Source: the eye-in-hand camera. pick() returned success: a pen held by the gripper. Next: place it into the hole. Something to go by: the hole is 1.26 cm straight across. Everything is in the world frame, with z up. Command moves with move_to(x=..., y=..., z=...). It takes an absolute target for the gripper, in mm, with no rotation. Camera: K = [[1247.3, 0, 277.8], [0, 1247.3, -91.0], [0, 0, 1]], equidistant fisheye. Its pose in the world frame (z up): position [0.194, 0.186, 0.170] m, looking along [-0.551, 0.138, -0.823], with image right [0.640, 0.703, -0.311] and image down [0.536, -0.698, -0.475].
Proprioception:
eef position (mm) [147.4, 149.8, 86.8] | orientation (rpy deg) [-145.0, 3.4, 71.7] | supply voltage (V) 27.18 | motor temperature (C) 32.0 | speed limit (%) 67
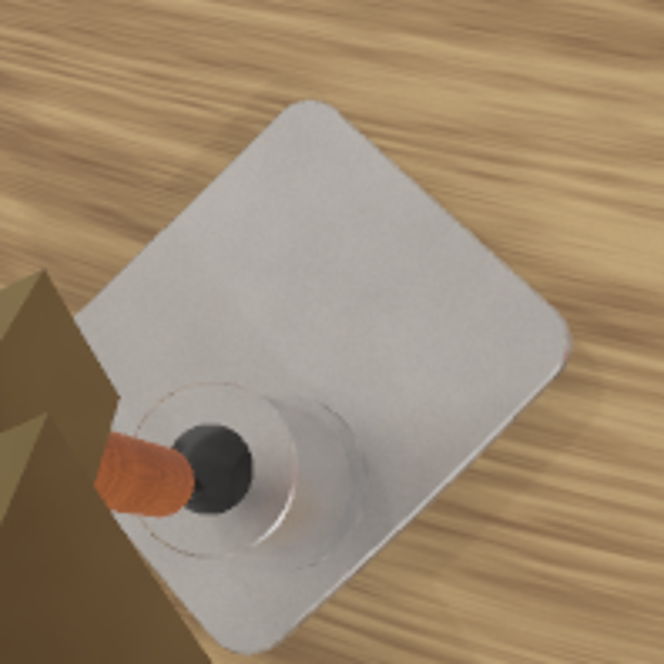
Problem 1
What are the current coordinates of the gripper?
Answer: [147.4, 149.8, 86.8]
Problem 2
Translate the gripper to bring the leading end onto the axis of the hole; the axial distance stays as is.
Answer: move_to(x=145.7, y=152.3, z=86.8)
